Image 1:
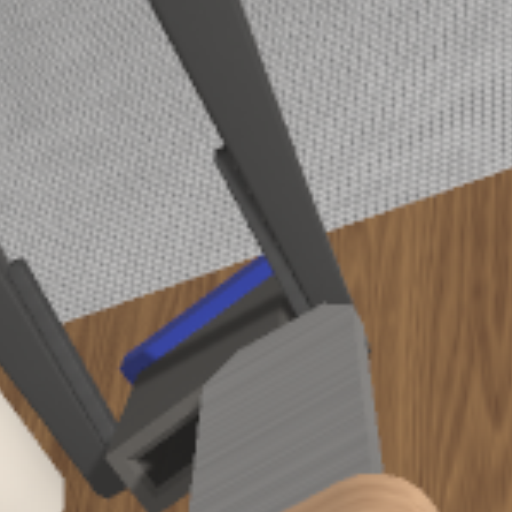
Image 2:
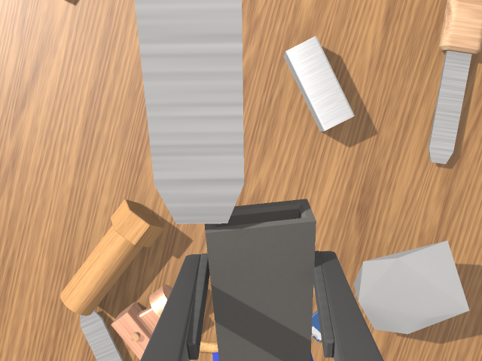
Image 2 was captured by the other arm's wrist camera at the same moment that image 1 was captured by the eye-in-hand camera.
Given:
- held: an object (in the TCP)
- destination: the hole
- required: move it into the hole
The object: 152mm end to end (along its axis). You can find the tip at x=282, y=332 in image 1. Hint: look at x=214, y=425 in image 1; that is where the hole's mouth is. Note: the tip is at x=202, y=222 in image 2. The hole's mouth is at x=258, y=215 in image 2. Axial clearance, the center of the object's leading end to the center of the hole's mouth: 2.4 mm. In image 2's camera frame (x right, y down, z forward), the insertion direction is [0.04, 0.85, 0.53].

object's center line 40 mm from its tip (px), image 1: x=283, y=473
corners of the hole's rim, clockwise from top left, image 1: x=135, y=461, x=274, y=360, x=295, y=389, x=156, y=489
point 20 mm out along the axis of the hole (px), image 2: x=254, y=115
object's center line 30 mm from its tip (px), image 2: x=191, y=47
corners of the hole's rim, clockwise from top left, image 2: x=214, y=214, x=298, y=205, x=302, y=215, x=215, y=225
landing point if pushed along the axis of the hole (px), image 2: x=203, y=233
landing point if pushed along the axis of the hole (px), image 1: x=283, y=328

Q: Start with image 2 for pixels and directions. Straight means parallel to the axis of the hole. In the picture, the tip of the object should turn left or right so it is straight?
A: right

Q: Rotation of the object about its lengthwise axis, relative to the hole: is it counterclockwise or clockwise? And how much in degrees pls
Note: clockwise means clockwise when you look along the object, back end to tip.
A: clockwise, 7°

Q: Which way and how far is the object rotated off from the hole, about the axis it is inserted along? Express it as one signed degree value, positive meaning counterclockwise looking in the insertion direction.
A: -7°

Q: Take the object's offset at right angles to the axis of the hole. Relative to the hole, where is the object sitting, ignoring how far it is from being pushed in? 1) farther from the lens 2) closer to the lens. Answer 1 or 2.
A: 2

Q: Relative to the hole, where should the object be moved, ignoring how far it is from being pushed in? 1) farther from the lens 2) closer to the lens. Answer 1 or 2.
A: 1

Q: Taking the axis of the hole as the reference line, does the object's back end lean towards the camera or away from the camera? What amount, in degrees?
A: away, 5°

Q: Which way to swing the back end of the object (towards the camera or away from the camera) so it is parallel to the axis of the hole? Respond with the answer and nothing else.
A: towards

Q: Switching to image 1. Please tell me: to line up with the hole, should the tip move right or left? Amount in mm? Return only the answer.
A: left, 6.2 mm
